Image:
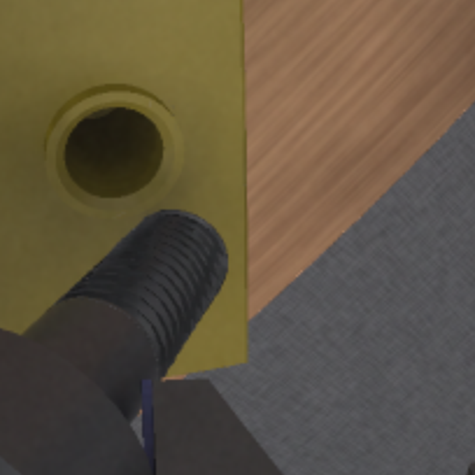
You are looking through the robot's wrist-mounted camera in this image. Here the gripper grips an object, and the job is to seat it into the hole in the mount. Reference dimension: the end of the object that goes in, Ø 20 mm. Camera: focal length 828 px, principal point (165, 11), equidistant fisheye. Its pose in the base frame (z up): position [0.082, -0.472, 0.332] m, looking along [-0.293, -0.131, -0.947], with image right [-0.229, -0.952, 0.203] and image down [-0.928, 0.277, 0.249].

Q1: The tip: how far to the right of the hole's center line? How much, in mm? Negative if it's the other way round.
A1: 4
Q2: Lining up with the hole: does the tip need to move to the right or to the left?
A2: left
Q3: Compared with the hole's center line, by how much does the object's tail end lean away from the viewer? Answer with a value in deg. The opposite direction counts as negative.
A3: -19
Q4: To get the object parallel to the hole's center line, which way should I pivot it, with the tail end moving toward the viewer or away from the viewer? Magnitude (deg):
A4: 19° away
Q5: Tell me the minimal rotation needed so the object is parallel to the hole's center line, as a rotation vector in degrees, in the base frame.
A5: [27, -16, 0]
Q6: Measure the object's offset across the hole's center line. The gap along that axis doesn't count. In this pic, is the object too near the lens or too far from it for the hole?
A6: Too far
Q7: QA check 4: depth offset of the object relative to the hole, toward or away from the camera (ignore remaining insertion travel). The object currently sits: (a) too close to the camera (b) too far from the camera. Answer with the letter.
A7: b
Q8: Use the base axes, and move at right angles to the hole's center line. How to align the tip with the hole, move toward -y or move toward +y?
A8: +y
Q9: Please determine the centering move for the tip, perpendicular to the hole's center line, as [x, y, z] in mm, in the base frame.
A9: [10.7, 5.4, 0.0]
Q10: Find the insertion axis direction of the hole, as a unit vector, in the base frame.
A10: [0.00, 0.00, -1.00]
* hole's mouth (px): (115, 157)
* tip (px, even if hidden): (179, 256)
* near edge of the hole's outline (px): (98, 114)
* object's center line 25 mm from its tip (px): (133, 312)
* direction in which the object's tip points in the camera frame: [0.31, -0.09, 0.95]
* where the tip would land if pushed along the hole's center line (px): (152, 193)
